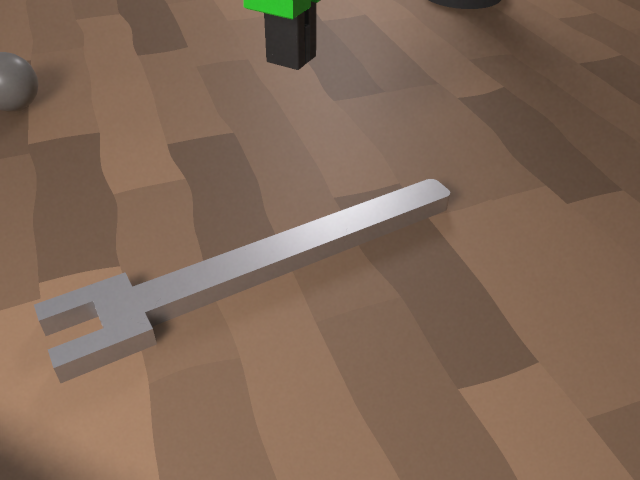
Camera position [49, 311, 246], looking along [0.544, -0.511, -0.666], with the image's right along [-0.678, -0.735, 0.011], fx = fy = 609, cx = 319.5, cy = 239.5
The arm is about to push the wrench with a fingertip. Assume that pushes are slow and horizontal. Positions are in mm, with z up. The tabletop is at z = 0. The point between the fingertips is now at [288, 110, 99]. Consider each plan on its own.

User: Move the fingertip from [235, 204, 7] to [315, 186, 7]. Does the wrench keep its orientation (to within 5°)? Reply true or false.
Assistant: false

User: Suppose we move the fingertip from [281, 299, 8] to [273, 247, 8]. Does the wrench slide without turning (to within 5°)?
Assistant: Yes

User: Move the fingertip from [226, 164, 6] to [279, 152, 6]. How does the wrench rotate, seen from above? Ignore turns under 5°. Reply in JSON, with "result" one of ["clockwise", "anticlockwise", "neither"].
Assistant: {"result": "anticlockwise"}

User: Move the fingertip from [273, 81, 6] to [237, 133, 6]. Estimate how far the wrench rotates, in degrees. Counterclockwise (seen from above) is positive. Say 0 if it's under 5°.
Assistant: -16
